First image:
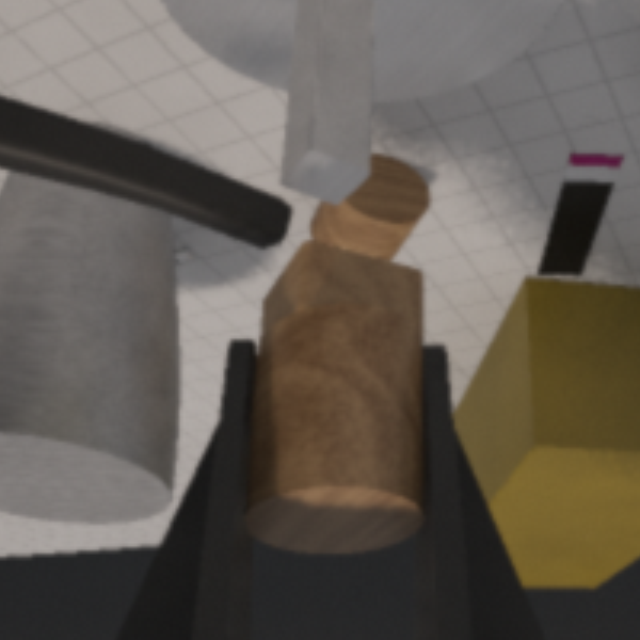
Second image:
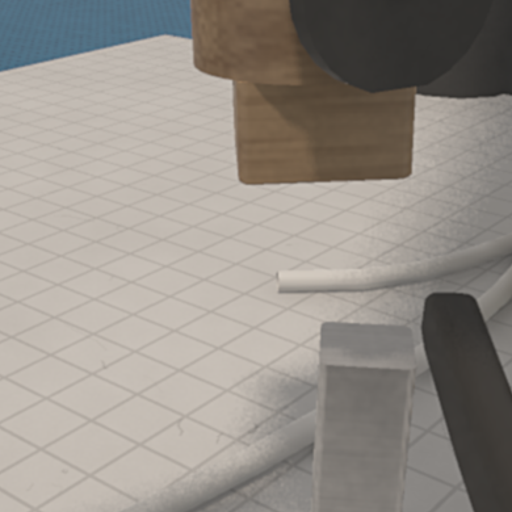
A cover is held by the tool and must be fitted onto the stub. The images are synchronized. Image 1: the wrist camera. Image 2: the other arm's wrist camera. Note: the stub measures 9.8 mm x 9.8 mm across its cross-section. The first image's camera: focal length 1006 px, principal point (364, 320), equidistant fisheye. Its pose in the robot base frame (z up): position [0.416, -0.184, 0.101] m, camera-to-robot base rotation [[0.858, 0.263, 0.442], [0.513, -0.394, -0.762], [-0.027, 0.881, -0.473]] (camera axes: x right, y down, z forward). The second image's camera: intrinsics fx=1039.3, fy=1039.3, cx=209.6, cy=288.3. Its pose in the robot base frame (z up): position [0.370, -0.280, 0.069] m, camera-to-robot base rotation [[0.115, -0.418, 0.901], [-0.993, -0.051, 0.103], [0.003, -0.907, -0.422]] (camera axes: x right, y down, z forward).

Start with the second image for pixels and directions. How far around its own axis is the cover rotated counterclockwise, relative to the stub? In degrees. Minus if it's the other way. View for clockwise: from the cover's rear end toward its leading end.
+7
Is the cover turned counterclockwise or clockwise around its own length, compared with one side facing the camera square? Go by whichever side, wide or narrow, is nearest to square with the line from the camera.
Counterclockwise
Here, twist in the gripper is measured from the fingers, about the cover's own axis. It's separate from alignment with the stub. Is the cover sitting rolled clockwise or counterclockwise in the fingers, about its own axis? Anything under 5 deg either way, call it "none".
Clockwise
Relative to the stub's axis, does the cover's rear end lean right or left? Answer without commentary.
Left
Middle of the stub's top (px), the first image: (324, 178)
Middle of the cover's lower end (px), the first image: (341, 285)
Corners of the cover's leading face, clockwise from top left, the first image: (304, 236), (426, 269), (372, 328), (260, 301)
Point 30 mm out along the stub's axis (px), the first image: (313, 373)
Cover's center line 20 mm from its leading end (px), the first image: (335, 432)
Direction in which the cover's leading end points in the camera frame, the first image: [0.02, -0.86, 0.51]
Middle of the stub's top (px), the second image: (366, 344)
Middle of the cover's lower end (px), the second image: (317, 155)
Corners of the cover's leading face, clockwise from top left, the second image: (233, 134), (386, 128), (414, 180), (238, 186)
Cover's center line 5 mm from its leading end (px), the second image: (317, 105)
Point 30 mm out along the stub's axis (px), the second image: (388, 57)
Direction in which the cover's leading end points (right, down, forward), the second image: [0.04, 0.90, 0.43]
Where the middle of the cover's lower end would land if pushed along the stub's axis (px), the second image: (308, 340)
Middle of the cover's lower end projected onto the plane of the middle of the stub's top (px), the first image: (347, 156)
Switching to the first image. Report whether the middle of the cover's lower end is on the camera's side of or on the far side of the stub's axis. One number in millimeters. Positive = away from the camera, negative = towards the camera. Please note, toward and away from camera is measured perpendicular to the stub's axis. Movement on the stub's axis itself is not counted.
-5.3
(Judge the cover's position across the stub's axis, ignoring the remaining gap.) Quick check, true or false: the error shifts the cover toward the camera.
True
